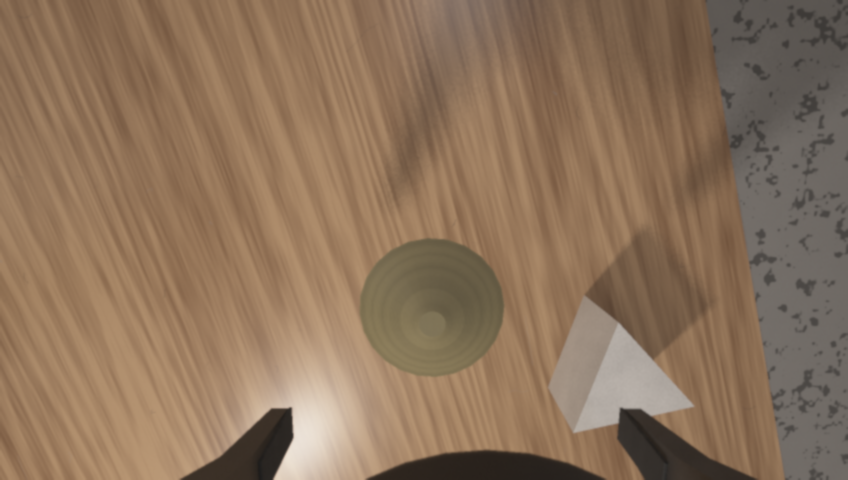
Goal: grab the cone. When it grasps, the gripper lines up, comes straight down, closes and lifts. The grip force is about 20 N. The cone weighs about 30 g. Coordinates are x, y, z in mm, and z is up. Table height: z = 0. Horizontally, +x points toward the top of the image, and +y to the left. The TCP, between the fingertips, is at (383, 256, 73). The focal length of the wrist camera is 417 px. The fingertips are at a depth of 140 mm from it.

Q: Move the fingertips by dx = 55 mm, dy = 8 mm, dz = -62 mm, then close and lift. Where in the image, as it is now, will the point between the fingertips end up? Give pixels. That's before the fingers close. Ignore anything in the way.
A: (430, 232)

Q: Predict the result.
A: The fingers miss it, and close on air.
